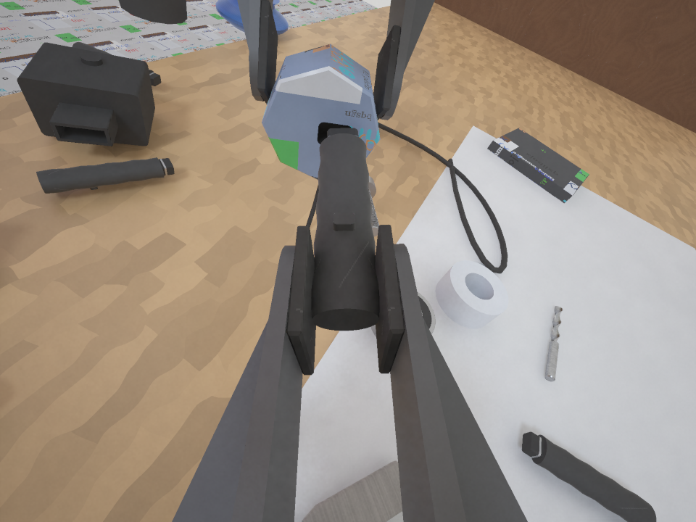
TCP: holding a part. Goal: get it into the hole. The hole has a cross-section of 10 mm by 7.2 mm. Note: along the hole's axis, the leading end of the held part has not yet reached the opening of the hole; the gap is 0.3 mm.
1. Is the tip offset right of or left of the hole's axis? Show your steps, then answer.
Tip at [342, 137], hole at [334, 135]
Gap along the axis ≈ 0.3 mm
Pushed straight in, it lands at [342, 136]
Its miss has a component of 8.3 px right
Scale that way ≈ 3.36 px/mm
Offset = 8.3 / 3.36 = 2.5 mm
Answer: right

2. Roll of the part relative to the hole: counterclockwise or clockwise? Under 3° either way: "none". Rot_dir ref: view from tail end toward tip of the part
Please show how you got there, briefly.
Across its tip, its midline runs from [328, 137] to [357, 137]
Matched to the hole, that would run from [328, 135] to [356, 139]
So it's rolled about 9° counterclockwise
Answer: counterclockwise

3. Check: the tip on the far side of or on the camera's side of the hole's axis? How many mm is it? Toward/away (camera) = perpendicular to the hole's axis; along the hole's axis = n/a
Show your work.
Tip at [342, 137], hole at [334, 135]
Gap along the axis ≈ 0.3 mm
Pushed straight in, it lands at [342, 136]
Its miss has a component of 1.3 px away from the camera
Scale that way ≈ 3.13 px/mm
Offset = 1.3 / 3.13 = 0.4 mm
Answer: far side, 0.4 mm

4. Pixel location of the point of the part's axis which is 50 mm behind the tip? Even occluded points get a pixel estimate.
[345, 278]

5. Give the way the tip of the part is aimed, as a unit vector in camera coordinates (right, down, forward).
[-0.02, -0.81, 0.59]

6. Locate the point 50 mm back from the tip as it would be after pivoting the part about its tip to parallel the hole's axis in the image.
[344, 273]
